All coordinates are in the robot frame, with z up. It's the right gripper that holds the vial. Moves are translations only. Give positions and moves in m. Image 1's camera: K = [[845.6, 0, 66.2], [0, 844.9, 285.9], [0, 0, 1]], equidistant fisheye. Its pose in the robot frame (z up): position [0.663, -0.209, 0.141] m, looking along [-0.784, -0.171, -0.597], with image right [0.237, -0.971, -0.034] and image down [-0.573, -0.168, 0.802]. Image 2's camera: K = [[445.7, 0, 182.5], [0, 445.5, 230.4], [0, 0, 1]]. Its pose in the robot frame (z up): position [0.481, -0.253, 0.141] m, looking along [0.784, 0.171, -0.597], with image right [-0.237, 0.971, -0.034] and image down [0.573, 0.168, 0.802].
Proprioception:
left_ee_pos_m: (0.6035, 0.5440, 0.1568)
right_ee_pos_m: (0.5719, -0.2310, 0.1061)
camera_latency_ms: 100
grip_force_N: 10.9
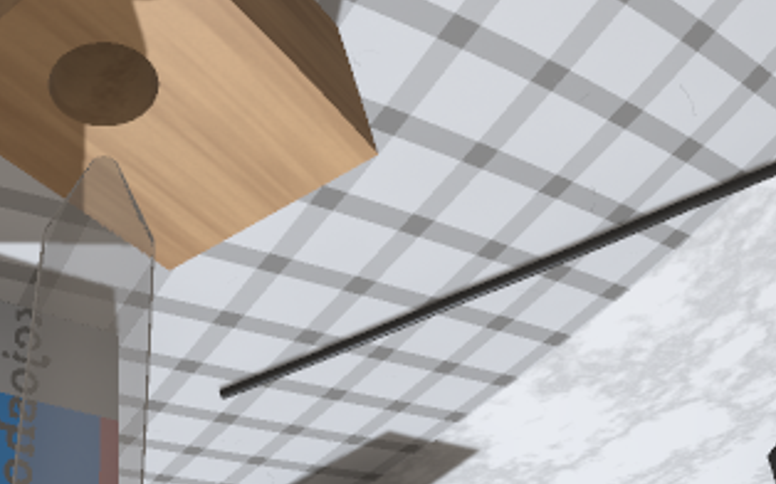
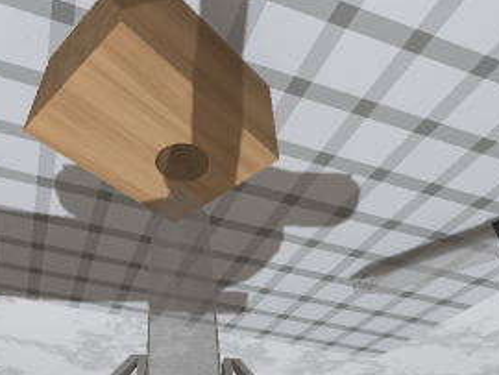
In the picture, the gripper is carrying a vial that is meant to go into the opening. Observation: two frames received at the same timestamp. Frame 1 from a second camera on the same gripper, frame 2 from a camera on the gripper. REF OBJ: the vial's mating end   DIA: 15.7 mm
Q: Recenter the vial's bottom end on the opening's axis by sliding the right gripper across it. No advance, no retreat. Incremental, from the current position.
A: (0.0033, 0.0011, 0.0000)
